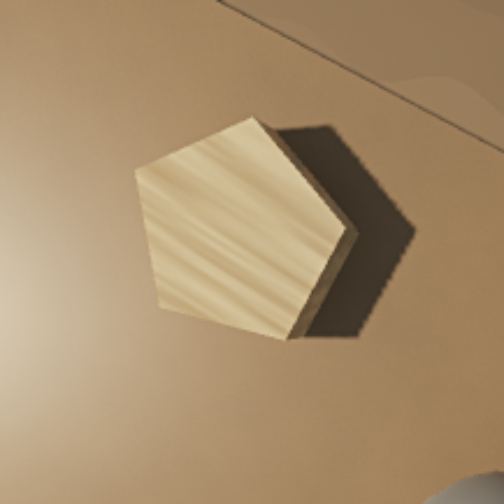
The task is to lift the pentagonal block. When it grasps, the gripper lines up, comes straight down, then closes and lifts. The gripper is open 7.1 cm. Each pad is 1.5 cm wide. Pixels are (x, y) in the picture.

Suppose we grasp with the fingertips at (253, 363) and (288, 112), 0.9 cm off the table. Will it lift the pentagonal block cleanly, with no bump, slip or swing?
Yes.
